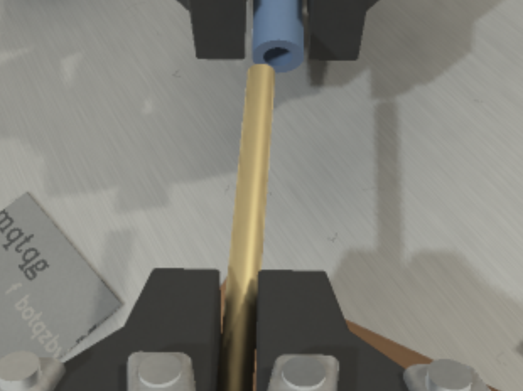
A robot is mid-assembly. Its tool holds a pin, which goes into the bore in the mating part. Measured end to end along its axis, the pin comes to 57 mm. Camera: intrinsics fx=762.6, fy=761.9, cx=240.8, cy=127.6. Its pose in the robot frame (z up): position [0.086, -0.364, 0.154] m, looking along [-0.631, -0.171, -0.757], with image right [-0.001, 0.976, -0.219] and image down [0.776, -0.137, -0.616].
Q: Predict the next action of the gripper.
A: Swing the pin's rear end 3.1° right and 3.2° away from the camera, pivoting on its tip. Shift the pin 2.8 mm right and 1.5 mm away from the camera. Then guide it straight in.

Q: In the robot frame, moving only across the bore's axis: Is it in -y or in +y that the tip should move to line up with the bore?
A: +y

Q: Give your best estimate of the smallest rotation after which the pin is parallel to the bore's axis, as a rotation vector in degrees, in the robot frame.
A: [0, 4, 2]

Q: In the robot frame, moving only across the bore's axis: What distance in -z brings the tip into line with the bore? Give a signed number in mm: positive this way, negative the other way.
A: 2.0

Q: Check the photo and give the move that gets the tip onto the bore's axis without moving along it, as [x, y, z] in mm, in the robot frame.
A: [-0.1, 2.5, -2.0]
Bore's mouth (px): [278, 56]
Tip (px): [261, 73]
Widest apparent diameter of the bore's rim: 29 px
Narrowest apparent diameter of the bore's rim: 19 px
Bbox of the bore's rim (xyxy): [263, 47, 292, 66]
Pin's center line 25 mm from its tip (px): [250, 200]
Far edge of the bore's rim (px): [277, 66]
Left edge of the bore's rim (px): [263, 56]
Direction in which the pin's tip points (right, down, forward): [0.08, -0.80, 0.60]
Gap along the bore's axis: 4.7 mm
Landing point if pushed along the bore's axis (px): [261, 51]
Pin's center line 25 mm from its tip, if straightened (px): [259, 205]
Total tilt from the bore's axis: 4.4°
